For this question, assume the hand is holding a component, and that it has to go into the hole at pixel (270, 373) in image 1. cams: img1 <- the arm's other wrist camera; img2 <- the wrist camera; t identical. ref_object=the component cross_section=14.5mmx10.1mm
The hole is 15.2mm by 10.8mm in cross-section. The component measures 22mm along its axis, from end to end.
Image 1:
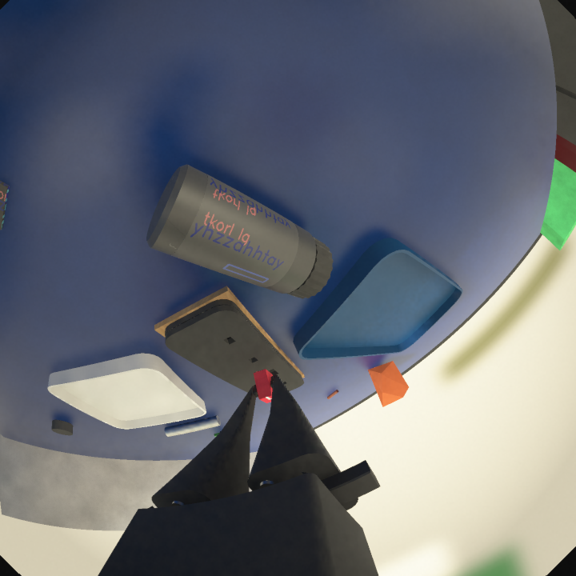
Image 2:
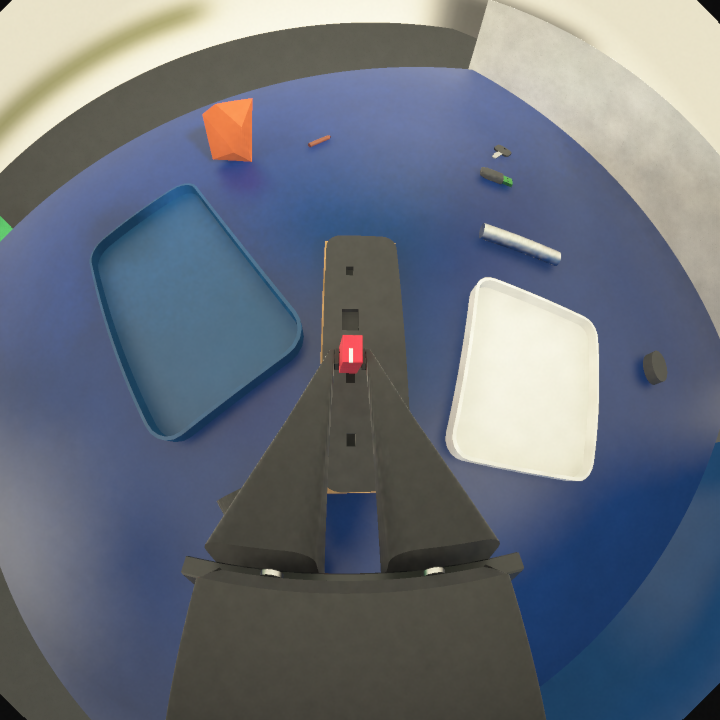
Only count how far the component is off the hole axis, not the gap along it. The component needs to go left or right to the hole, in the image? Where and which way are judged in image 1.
Right

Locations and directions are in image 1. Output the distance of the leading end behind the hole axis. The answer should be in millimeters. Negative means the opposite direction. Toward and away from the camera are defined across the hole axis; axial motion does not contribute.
-31.0

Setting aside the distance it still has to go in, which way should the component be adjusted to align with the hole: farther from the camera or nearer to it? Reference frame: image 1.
Farther

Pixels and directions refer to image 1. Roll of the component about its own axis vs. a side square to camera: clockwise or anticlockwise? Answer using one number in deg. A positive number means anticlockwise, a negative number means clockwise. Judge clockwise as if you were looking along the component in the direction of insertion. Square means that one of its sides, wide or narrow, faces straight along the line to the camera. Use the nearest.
18.2

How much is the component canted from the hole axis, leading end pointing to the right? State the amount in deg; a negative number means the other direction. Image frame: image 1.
5.1

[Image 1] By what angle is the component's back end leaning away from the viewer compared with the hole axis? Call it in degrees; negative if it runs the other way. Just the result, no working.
0.6
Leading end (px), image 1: (263, 373)
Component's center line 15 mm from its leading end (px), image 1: (267, 391)
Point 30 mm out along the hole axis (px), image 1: (281, 403)
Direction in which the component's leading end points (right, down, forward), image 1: [-0.25, -0.70, 0.67]
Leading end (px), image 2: (347, 361)
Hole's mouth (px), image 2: (350, 319)
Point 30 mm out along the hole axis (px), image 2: (352, 296)
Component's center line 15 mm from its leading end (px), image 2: (350, 352)
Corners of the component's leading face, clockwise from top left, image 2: (338, 348), (356, 349), (356, 373), (338, 373)
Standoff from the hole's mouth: 10.9 mm
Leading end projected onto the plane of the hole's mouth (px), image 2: (347, 366)
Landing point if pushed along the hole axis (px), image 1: (259, 361)

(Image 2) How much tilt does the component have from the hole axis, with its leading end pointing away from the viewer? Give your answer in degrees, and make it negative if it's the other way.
0.3
